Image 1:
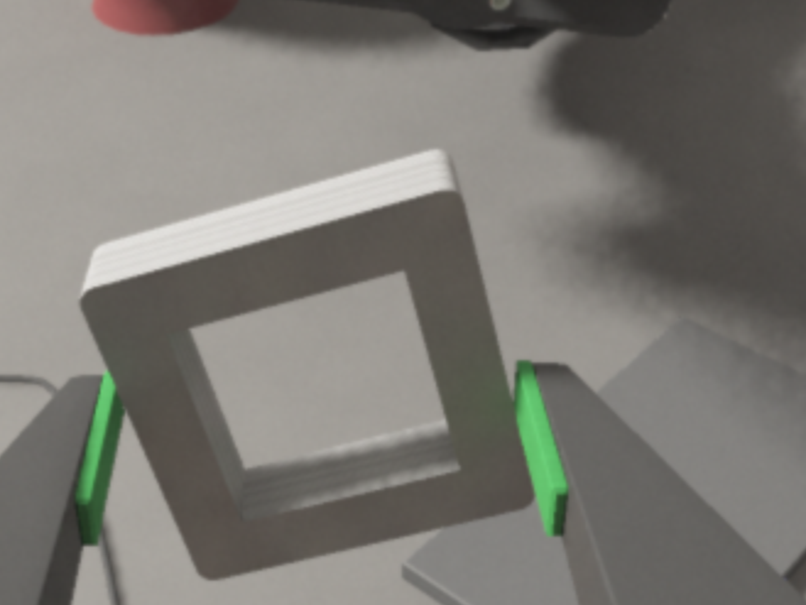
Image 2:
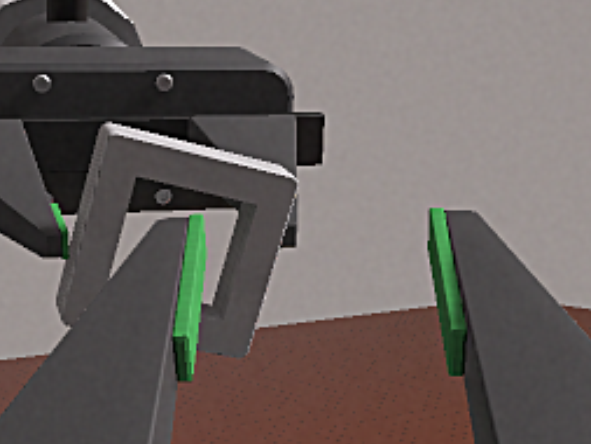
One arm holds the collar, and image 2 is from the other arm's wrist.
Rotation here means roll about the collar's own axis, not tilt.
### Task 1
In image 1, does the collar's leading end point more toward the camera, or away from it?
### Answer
away
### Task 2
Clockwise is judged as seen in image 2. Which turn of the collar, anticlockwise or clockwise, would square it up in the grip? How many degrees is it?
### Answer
15 degrees anticlockwise
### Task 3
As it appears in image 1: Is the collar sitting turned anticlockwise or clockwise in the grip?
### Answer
anticlockwise
